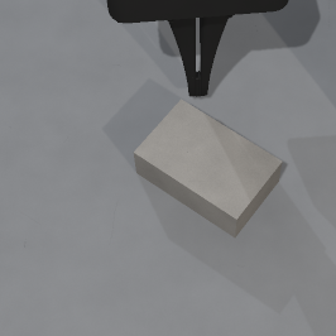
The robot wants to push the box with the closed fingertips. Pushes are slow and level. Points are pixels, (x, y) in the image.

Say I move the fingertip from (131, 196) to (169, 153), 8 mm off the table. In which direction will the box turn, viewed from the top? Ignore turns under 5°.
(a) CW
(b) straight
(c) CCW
a
